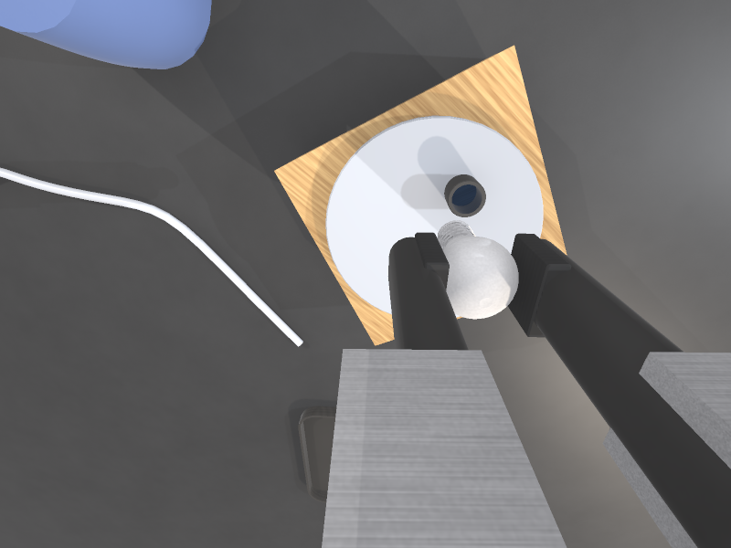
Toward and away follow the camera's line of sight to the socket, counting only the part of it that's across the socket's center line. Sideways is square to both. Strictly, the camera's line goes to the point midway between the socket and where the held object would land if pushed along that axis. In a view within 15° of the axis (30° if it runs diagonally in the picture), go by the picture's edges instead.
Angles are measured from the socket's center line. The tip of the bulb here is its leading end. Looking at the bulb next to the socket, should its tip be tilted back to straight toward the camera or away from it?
Its tip should be tilted back away from the camera.
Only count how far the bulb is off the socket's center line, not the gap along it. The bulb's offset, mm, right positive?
-11.6 mm
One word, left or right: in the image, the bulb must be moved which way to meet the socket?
right
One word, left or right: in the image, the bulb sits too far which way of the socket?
left
